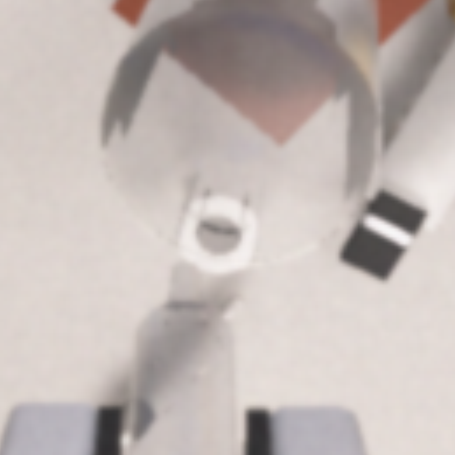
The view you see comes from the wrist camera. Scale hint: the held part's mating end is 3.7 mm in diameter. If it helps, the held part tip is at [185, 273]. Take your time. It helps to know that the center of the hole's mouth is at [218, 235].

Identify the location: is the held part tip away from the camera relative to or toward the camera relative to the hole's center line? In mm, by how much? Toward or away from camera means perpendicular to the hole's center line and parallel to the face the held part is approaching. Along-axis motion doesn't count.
10.3 mm toward

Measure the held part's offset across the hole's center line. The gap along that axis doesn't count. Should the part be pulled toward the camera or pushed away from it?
pushed

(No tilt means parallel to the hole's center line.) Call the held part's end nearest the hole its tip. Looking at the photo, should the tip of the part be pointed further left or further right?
It should be pointed further right.

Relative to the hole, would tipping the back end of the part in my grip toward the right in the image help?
No

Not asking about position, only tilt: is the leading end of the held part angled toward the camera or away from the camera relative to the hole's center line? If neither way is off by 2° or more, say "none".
none

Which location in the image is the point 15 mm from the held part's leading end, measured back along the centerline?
[184, 355]

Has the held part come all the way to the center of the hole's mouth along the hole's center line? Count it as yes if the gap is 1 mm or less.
no

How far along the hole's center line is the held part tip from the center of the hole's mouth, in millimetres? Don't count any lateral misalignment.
29.8 mm

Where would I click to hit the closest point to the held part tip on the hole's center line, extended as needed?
[190, 363]

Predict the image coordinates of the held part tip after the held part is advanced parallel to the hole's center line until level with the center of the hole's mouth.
[215, 156]

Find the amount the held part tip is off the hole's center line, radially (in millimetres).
10.6
